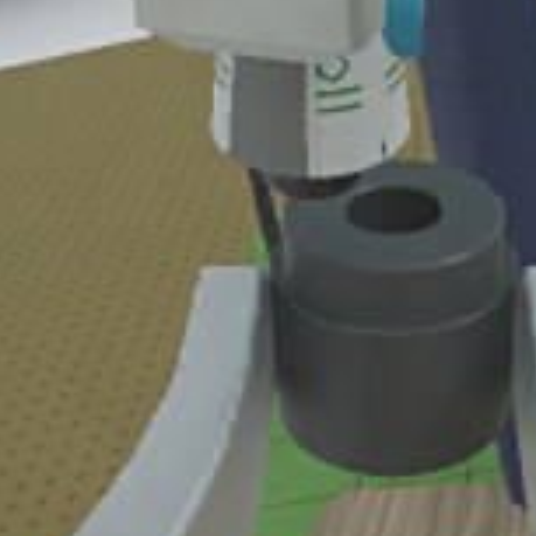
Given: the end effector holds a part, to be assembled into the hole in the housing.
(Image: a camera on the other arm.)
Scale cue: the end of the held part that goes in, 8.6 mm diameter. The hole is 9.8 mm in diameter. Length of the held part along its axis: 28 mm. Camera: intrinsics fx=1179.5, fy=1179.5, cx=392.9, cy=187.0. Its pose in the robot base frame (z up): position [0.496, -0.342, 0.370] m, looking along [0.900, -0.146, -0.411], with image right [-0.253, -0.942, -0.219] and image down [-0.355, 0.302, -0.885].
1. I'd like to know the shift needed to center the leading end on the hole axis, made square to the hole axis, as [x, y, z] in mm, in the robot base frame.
[9.3, -9.8, -0.8]

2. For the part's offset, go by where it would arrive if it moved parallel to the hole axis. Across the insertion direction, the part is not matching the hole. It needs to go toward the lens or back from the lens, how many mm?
Back from the lens, 11.3 mm.

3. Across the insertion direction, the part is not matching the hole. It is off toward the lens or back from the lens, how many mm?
Toward the lens, 11.3 mm.

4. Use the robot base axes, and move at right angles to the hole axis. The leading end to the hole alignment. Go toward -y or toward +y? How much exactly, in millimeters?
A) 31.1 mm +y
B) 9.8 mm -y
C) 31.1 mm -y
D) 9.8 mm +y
B

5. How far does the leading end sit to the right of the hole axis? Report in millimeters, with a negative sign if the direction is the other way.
-7.5

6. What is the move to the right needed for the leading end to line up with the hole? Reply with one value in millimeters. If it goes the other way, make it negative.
7.5
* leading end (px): (312, 173)
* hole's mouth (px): (393, 207)
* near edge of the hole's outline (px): (395, 233)
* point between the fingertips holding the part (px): (310, 4)
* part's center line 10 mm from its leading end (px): (310, 72)
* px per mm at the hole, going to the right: 10.0
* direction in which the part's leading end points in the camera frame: [-0.03, 0.83, 0.56]
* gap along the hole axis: 10.0 mm
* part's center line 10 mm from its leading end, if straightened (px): (308, 67)
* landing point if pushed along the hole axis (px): (315, 270)
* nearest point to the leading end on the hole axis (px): (393, 117)
